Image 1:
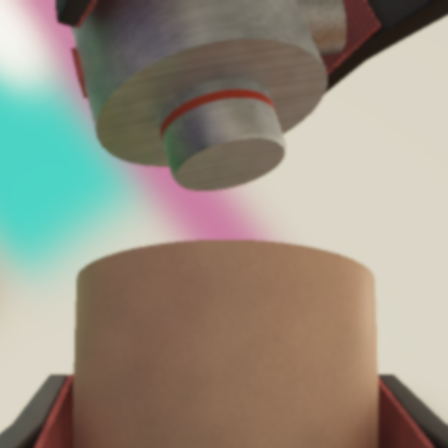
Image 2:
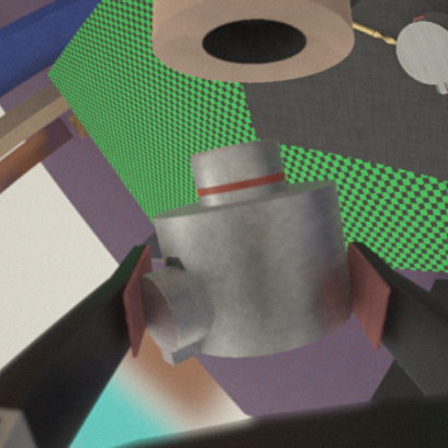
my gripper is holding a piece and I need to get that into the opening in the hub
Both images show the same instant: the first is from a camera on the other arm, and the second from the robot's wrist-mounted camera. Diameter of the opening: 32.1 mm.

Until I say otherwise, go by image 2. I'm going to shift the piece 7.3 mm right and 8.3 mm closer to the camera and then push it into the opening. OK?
Not yet. Tilt the piece's tail end 10.0 deg left and 10.3 deg closer to the camera, pivoting on its tip. Then make that move, and slide it straight in.

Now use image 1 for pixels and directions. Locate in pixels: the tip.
(230, 166)

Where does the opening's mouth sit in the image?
(232, 282)

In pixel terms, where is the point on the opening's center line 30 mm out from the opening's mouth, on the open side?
(231, 152)

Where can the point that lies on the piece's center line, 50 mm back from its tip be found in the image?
(180, 10)

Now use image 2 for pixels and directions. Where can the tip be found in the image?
(233, 146)

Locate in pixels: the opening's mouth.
(254, 44)

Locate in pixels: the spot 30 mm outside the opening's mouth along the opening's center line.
(257, 135)

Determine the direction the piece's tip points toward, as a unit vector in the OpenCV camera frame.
[-0.20, -0.95, -0.25]

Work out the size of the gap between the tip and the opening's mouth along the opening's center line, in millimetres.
31.5 mm

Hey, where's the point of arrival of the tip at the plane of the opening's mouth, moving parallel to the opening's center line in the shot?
(231, 55)

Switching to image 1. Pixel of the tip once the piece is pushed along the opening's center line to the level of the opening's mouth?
(231, 294)
